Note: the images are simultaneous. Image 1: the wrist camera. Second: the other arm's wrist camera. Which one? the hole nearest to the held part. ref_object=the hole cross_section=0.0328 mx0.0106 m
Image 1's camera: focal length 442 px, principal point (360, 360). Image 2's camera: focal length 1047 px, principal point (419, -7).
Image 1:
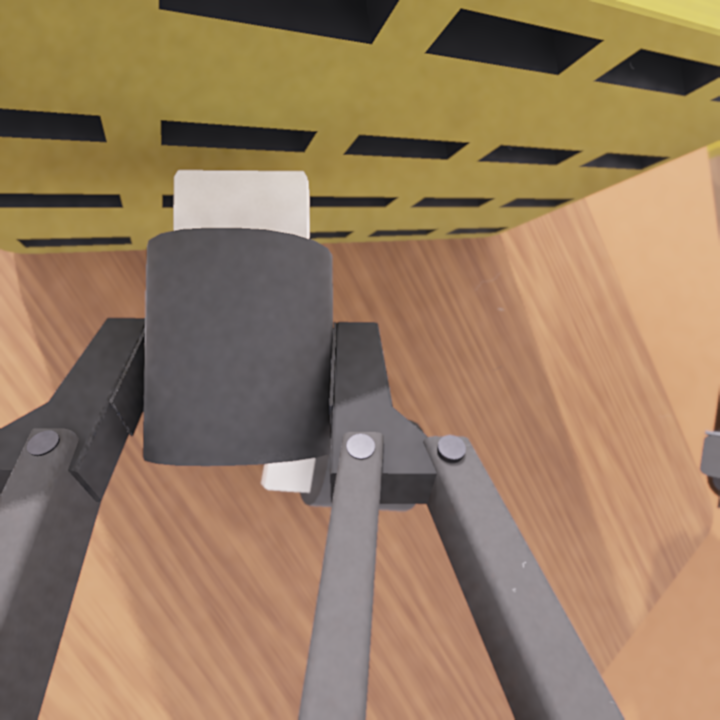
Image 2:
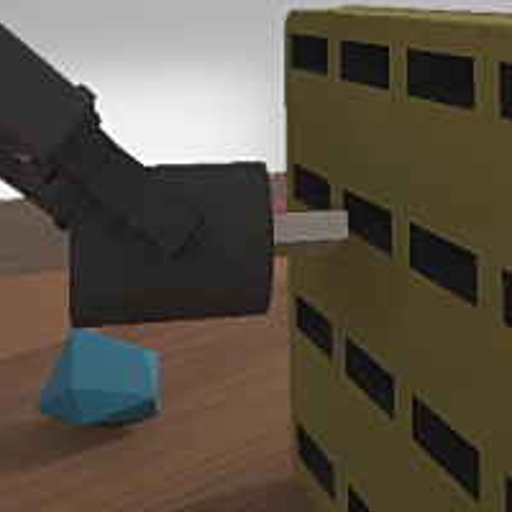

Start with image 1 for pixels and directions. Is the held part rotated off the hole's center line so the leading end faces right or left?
right

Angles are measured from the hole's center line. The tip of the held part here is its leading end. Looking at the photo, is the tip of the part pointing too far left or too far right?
It's pointing too far right.

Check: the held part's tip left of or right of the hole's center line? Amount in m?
left, 0.0005 m

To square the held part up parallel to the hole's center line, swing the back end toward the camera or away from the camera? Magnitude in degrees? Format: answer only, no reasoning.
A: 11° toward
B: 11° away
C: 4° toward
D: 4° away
D

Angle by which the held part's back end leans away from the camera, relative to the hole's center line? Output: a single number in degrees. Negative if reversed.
-4

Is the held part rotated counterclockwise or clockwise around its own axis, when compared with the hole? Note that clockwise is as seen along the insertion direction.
counterclockwise

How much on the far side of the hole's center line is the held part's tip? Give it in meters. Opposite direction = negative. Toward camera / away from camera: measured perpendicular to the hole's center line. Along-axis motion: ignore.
0.0023

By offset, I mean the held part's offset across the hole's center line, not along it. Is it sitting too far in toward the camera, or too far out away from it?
Too far out away from it

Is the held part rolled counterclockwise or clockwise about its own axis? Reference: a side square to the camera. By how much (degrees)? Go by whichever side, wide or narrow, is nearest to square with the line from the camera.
counterclockwise, 12°

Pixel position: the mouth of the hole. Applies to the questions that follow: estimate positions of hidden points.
(240, 138)

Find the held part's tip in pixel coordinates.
(244, 177)

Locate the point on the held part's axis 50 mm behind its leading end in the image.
(243, 397)

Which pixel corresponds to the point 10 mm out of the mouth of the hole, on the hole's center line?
(247, 183)

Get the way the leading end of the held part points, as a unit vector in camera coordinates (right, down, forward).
[-0.01, -1.00, 0.06]

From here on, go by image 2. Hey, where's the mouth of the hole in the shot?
(366, 220)

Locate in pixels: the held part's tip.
(336, 233)

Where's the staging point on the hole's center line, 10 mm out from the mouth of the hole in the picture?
(328, 224)

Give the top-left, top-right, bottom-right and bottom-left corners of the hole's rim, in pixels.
(342, 187), (391, 212), (392, 257), (343, 227)

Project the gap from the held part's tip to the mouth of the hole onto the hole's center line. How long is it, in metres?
0.0078 m

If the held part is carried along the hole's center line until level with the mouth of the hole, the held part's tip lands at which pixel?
(366, 229)

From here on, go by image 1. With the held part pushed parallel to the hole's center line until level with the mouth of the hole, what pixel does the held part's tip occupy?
(239, 143)
